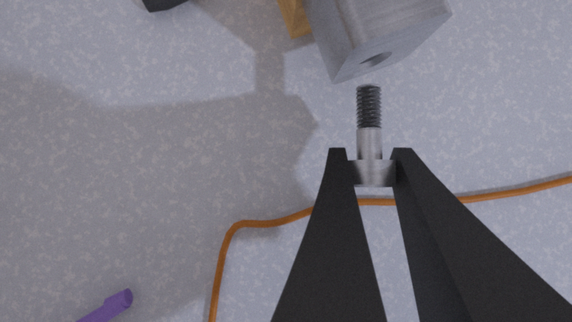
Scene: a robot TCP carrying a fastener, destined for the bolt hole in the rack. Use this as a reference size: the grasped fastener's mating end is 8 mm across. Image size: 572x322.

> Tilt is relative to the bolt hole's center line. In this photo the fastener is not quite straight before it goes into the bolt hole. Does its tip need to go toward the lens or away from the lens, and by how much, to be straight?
Toward the lens, 7°

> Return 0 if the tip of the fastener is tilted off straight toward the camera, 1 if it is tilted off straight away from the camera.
1

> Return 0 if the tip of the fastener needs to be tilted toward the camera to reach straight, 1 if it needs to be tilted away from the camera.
0

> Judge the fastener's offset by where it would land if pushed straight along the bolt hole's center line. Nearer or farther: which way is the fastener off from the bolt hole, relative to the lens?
Farther

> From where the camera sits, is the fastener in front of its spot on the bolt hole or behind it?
behind

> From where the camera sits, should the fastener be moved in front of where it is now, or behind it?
in front

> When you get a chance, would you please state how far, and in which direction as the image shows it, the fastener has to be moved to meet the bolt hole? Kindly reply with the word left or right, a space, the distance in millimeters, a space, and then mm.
right 3 mm

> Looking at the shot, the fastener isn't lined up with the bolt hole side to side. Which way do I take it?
Right

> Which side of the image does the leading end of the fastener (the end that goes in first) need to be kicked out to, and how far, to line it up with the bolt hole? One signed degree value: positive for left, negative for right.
19°
